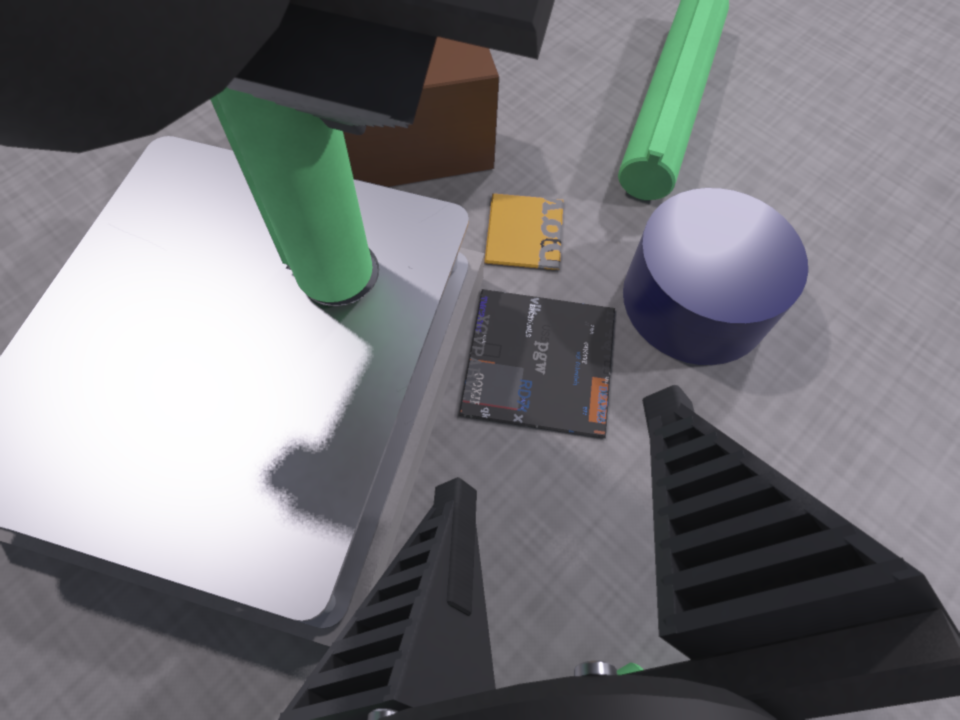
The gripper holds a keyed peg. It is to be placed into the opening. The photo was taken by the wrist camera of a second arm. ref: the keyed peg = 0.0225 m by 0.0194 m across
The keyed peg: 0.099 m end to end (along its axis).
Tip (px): (334, 271)
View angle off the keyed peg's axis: 36.0 degrees
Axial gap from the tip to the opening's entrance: 2 mm
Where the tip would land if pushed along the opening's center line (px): (335, 276)

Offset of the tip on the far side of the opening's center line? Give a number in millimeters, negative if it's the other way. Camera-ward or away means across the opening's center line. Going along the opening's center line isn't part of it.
-1

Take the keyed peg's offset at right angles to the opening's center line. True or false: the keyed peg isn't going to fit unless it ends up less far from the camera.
False
